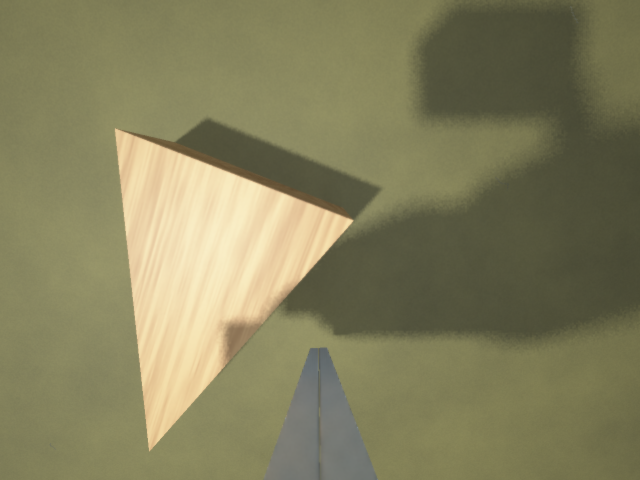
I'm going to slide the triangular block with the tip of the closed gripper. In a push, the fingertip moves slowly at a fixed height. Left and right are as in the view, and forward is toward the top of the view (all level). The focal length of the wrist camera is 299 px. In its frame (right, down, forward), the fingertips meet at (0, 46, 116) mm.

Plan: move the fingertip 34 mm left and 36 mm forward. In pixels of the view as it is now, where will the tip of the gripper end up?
(225, 272)

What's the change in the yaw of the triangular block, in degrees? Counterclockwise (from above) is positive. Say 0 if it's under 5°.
0

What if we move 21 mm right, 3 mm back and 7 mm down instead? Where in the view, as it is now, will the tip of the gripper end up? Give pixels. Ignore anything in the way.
(369, 355)

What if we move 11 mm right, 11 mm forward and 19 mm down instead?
(343, 311)
